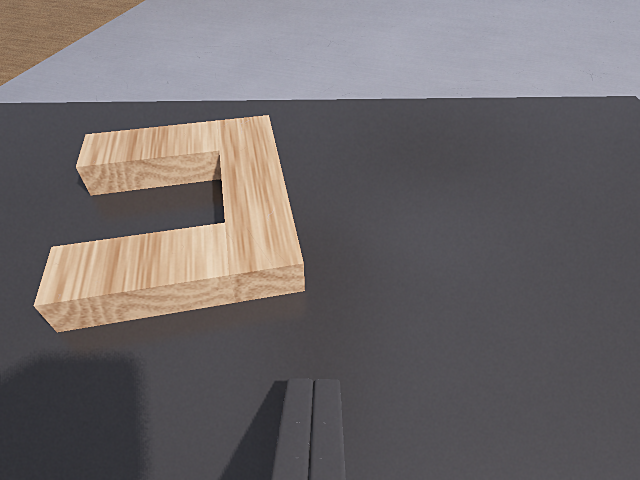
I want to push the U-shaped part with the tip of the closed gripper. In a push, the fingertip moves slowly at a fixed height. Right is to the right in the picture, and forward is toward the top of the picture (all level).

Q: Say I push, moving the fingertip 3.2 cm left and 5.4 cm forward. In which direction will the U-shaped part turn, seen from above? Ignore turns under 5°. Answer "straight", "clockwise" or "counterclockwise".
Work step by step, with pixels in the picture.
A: The push goes from (313, 399) to (229, 257).
In the picture, it goes mostly up.
The center of mass is at (198, 201). Projected to the push's height, it's at (199, 205).
The push's line passes through the center of mass.
Pushing up, through the center of mass, slides it with almost no turn.
Answer: straight
